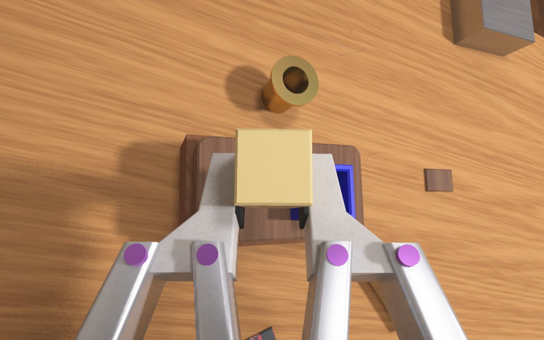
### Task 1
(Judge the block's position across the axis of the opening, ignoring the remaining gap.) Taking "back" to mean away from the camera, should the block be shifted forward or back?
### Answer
back
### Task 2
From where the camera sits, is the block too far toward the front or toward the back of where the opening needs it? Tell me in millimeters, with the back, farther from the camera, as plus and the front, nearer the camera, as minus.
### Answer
-30.9 mm
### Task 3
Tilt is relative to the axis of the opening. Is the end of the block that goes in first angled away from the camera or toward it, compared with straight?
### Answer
away
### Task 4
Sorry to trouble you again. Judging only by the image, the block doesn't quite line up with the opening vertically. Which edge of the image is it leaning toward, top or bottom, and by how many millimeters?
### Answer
Top, 5.5 mm
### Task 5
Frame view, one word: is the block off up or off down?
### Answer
up
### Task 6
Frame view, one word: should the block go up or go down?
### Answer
down
